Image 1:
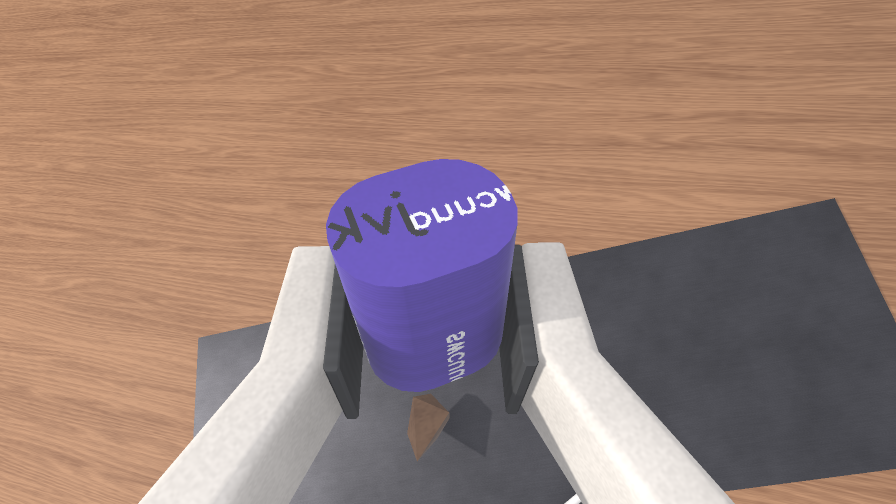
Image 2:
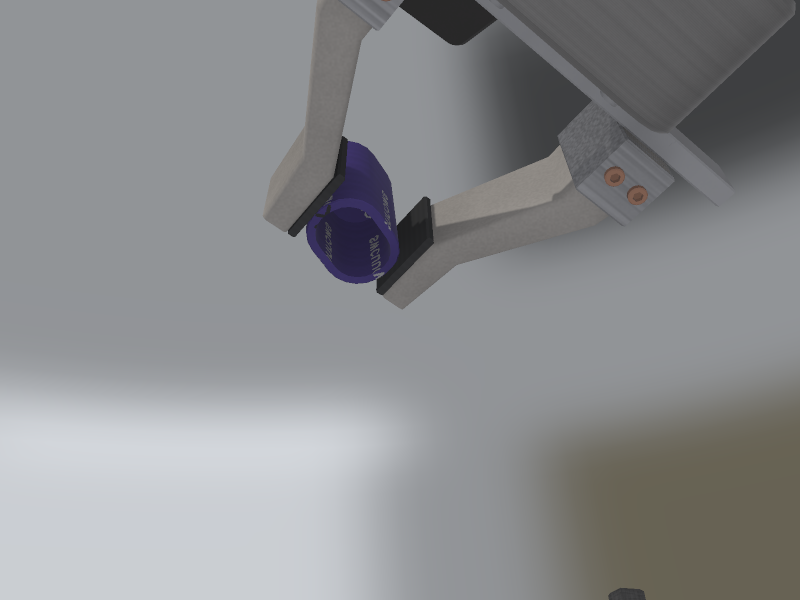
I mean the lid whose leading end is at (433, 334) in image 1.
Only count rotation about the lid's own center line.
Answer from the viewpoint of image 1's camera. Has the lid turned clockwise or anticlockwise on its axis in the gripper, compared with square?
Anticlockwise

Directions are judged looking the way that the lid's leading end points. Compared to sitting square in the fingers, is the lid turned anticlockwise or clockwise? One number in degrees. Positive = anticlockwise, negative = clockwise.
20

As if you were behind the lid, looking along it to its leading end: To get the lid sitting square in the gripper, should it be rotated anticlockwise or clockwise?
Clockwise

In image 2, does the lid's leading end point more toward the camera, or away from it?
Toward
